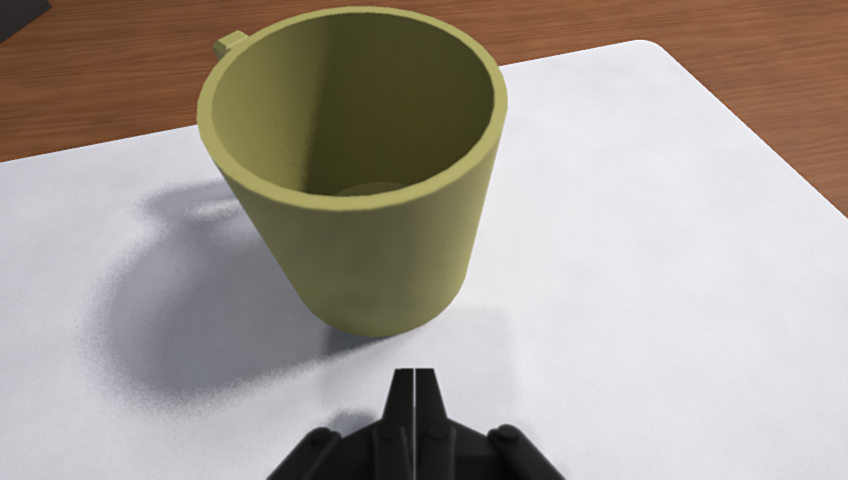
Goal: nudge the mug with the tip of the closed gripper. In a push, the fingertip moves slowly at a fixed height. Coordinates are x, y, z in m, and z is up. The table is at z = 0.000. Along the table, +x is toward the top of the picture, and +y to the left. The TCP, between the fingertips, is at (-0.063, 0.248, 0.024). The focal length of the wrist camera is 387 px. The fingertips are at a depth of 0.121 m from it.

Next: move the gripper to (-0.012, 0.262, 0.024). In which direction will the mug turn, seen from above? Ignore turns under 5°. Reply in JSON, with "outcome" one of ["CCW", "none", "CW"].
{"outcome": "none"}

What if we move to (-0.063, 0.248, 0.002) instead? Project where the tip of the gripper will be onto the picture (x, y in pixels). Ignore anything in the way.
(414, 399)

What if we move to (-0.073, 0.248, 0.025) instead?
(414, 423)

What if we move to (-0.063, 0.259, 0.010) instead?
(381, 394)

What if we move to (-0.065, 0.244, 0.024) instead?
(427, 393)
